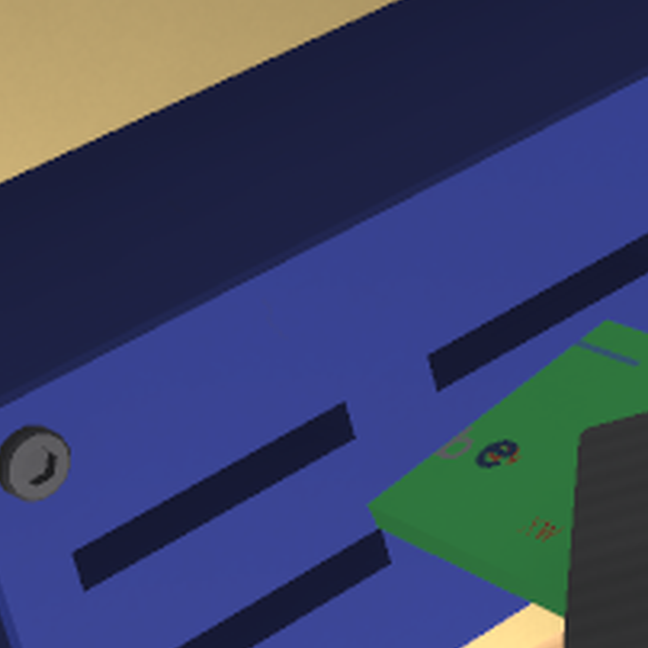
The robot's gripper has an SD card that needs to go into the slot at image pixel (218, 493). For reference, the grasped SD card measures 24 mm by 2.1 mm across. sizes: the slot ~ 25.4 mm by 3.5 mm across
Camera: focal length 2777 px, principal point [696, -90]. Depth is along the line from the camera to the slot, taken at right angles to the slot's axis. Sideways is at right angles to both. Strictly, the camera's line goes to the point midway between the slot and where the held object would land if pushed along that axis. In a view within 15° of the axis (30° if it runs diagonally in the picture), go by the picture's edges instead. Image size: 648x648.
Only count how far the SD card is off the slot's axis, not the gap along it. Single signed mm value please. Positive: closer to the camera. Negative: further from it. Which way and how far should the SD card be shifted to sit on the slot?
5.3
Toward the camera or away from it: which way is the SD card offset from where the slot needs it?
Away
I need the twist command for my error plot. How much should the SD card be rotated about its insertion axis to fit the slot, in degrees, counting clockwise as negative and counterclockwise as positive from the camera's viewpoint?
-8°
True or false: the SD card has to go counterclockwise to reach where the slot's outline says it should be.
False.
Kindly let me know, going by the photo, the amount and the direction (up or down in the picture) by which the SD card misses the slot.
Up, 13.6 mm
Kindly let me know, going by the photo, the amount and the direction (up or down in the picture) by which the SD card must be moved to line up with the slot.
Down, 13.6 mm
